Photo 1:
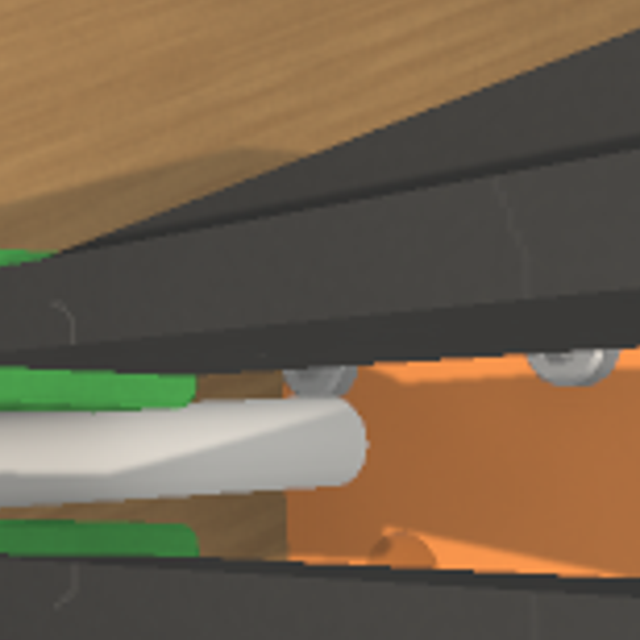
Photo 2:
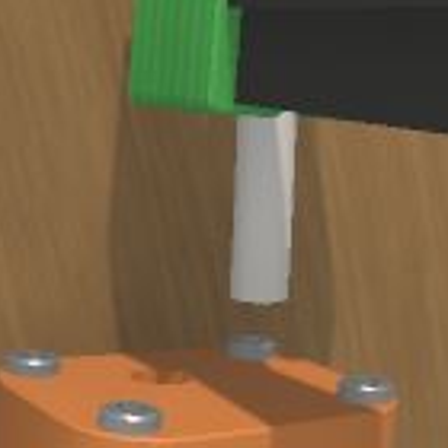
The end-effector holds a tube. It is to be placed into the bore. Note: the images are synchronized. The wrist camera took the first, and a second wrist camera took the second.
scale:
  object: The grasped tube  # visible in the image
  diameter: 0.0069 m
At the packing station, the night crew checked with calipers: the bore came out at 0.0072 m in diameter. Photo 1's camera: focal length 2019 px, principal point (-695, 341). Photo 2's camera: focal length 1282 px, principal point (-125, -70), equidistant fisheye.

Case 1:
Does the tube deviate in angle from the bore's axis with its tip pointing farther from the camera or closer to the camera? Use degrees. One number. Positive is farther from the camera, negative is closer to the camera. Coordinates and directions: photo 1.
0.4
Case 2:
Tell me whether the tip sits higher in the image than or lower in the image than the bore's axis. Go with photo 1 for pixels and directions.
Higher
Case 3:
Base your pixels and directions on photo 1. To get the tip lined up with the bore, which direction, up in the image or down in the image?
Down
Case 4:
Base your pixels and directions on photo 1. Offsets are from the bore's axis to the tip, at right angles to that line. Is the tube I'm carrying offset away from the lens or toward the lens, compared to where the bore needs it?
It's offset toward the lens.
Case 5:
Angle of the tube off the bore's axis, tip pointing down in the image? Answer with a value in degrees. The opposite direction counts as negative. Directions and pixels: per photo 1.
-2.4
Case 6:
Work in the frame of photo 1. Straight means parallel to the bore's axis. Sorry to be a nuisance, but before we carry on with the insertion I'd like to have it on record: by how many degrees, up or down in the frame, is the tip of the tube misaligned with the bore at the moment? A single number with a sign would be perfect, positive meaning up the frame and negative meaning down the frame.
+2.4°
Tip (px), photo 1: (330, 441)
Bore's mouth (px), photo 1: (402, 577)
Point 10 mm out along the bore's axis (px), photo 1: (301, 580)
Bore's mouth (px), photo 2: (159, 377)
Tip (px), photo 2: (258, 296)
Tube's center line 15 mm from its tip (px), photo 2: (264, 171)
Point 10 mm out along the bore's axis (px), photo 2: (167, 295)
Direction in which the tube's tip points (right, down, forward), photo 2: [-0.02, 1.00, -0.07]
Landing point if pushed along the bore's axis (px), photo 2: (250, 376)
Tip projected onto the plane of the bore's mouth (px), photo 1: (430, 440)
